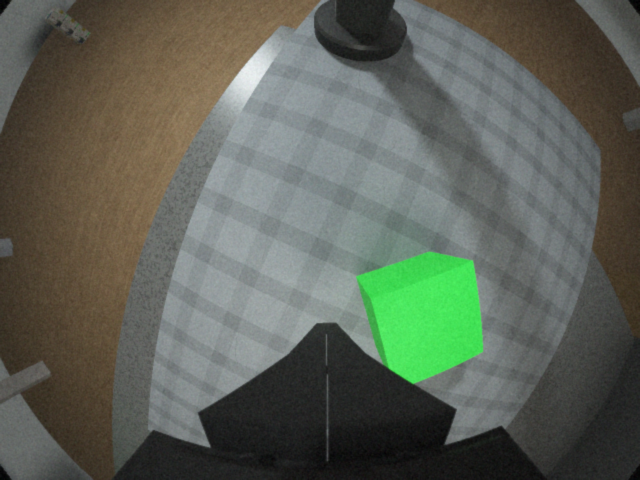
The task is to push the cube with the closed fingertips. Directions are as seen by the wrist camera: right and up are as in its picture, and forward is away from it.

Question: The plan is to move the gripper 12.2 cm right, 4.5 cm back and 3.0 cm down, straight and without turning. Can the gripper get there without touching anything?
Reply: No.

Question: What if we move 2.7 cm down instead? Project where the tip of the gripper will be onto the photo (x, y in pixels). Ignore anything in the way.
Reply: [326, 363]
